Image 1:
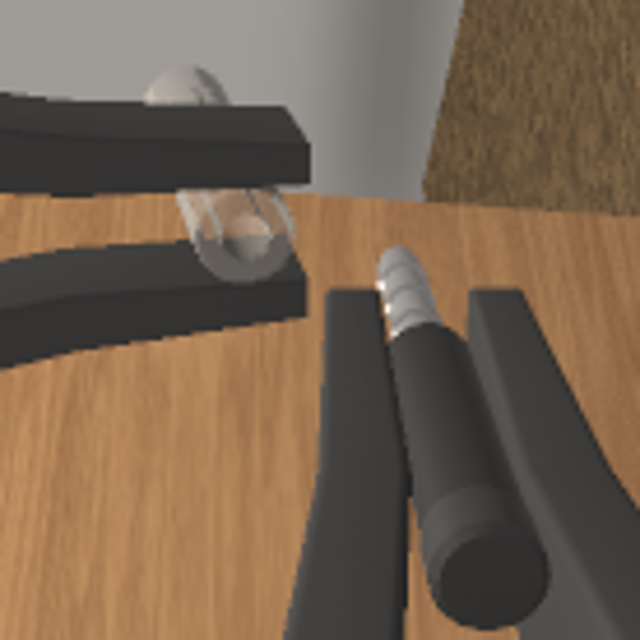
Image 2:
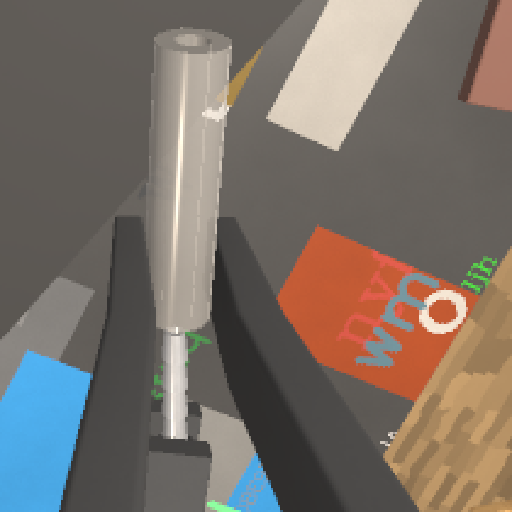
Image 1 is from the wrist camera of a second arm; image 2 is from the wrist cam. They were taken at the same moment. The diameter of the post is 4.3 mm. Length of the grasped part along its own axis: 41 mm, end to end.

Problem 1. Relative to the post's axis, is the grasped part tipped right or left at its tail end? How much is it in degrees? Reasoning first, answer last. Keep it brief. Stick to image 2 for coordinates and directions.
Leading end at (175, 312)
30 mm back along its center line: (187, 122)
If it were straight, that would be at (175, 110)
The difference has a component of 11.5 px right
At about 7.57 px/mm, that's 11.5 / 7.57 = 1.5 mm
Its tail end leans asin(1.5 / 30) = 3° that way, so its leading end points left
So: 3° right
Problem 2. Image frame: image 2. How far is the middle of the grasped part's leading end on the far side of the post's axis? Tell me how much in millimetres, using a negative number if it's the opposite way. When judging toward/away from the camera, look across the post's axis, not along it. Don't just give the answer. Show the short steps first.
Image 2: leading end at (175, 312), post at (174, 331)
Image 1: leading end at (246, 237), post at (397, 263)
Let g be the gap along the axis, d the offset away from image 2's camera, and s the offset to the right in image 2
s ≈ 0.2 mm
In image 2 it looks 2.6 mm out along the axis: 0.88 g + 0.48 d = 2.6
In image 1 it looks -12.9 mm across the axis (right is positive): 0.99 d + 0.17 s = -12.9
Solving: g = 10.1 mm, d = -13.1 mm
So: -13.1
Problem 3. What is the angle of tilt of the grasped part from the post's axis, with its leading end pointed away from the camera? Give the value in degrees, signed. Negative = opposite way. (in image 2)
9
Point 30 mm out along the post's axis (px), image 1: (367, 158)
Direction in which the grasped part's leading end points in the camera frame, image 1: [0.15, 0.26, -0.96]
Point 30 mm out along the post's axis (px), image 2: (174, 152)
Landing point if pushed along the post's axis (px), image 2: (176, 376)
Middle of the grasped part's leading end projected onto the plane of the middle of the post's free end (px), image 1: (248, 278)
